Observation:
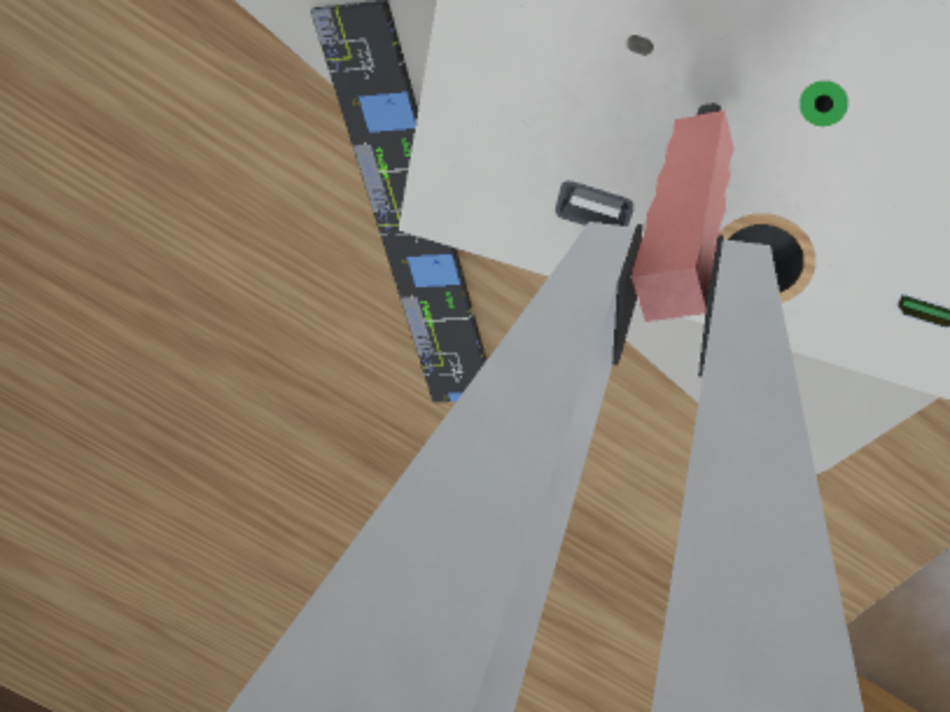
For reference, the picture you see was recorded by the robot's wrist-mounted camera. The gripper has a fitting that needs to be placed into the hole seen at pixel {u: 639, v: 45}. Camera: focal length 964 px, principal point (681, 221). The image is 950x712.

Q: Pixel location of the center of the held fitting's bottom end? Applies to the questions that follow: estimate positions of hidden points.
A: (709, 109)
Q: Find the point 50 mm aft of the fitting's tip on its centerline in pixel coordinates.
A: (683, 229)
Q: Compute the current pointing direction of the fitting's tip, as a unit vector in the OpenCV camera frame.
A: [0.11, -0.47, 0.88]
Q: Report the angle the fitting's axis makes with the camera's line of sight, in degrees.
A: 22.1°
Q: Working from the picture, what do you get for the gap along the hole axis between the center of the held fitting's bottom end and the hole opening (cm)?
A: 0.2 cm
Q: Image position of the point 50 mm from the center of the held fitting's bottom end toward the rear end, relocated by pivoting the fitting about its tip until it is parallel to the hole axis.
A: (682, 227)
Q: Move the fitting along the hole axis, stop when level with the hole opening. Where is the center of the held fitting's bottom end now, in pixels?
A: (710, 105)
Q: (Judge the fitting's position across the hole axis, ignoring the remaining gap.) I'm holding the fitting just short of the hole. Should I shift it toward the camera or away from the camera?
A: I should shift it toward the camera.
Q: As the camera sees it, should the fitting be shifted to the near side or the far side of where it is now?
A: the near side
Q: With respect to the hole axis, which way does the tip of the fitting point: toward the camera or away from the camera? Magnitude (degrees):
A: toward, 0.5°
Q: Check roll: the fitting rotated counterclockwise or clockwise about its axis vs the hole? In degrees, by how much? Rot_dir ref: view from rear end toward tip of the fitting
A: counterclockwise, 29.8°
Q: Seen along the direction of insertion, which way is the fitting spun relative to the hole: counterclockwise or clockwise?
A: It's spun counterclockwise.
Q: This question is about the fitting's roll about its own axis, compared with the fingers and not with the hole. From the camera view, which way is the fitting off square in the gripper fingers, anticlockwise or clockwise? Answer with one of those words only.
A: anticlockwise
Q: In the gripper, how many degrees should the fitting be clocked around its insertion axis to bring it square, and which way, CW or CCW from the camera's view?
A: 18.6° CW
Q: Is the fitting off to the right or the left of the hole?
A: It's off to the right.
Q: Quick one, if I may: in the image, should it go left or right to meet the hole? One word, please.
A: left
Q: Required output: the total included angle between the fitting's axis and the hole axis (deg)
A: 0.6°
